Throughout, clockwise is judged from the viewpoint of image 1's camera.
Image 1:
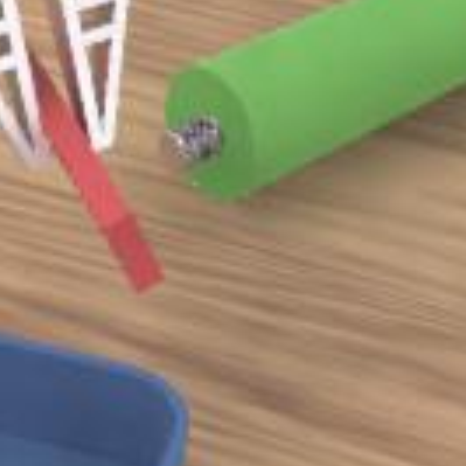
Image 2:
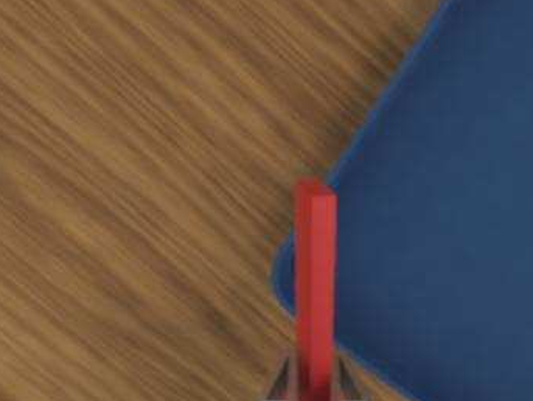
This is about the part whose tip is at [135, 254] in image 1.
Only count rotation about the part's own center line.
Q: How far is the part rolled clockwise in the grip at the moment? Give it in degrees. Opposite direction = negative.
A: -16
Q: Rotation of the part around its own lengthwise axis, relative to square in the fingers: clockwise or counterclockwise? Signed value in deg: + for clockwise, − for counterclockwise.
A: -16
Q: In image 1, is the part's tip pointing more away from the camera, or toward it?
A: toward
